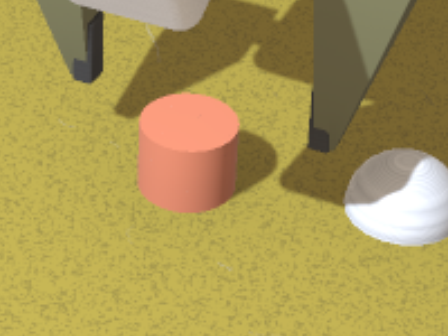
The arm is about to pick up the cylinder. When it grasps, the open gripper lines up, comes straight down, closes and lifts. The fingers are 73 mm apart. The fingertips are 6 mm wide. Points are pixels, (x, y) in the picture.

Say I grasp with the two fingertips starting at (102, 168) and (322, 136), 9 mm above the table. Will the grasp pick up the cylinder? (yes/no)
yes
